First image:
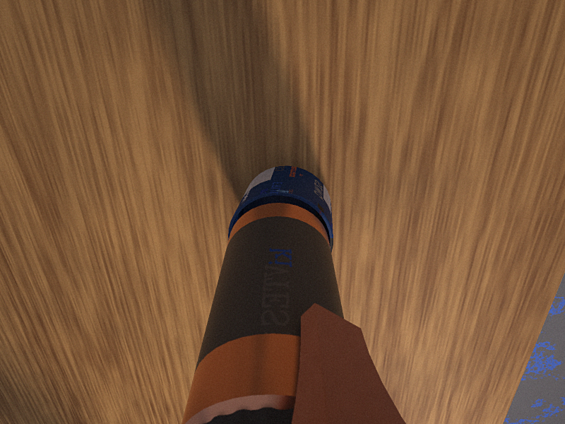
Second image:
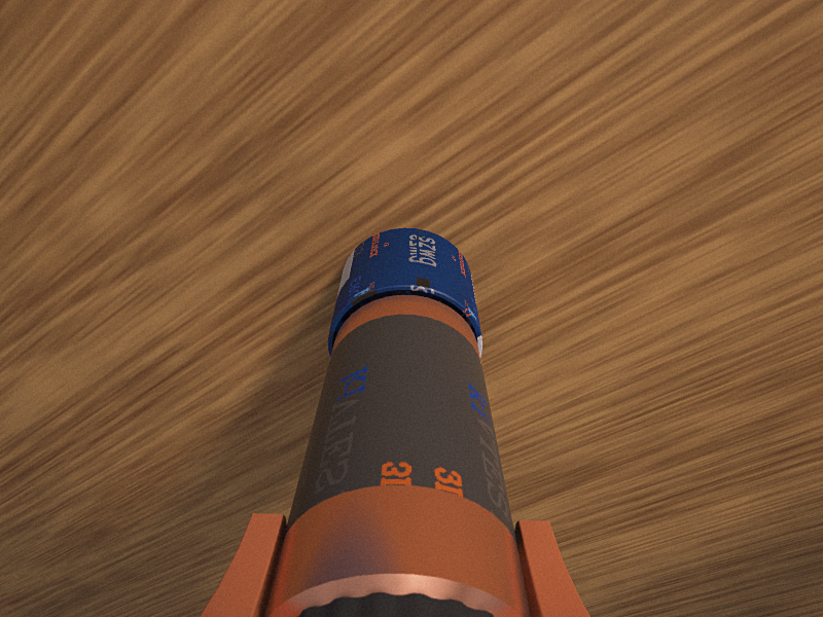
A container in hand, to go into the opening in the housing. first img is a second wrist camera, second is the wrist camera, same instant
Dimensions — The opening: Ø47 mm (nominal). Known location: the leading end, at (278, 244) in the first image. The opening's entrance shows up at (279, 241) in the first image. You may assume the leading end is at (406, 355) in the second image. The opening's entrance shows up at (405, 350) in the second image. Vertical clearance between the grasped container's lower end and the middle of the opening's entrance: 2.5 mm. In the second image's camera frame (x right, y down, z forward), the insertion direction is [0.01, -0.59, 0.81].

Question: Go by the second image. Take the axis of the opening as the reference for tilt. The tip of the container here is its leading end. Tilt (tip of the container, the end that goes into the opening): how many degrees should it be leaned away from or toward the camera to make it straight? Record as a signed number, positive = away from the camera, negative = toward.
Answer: -6°

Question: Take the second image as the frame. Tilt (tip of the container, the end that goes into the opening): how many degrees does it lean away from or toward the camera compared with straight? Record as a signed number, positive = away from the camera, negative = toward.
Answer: 6°

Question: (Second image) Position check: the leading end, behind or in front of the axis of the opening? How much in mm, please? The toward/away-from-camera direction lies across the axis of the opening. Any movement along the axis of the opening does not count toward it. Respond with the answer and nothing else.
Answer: 0 mm

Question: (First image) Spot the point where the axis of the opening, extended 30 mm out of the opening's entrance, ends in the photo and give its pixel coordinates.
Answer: (271, 280)

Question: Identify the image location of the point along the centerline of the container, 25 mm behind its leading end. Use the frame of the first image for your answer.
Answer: (277, 280)

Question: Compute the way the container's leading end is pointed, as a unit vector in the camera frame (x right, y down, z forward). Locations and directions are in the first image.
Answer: [0.01, -0.49, 0.87]

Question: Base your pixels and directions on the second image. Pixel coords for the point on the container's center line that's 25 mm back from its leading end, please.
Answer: (404, 407)

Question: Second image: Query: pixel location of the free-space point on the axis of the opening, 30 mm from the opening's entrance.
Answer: (403, 421)

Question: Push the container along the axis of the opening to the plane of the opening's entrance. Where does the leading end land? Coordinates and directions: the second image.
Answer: (406, 350)

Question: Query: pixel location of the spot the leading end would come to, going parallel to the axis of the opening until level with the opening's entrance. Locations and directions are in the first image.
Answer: (279, 241)
